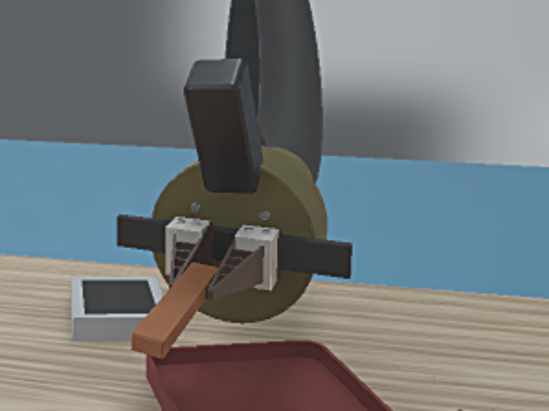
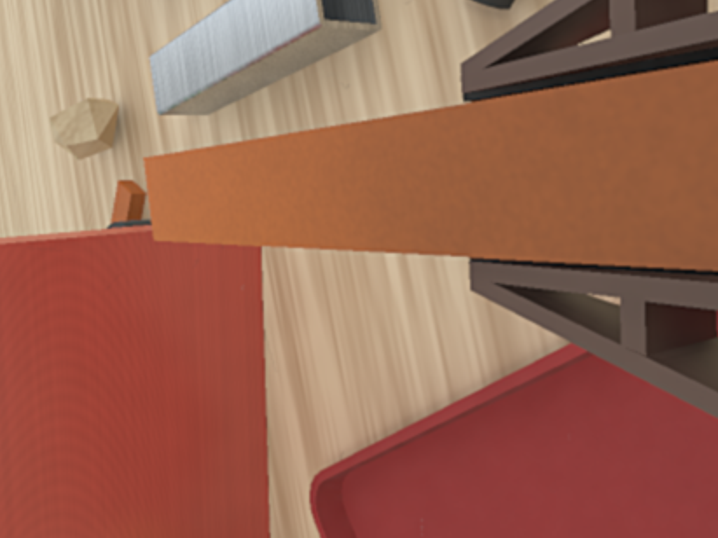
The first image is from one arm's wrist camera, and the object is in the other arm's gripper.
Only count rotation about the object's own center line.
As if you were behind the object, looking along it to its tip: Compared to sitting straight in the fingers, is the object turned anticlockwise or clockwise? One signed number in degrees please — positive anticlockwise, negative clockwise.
+4
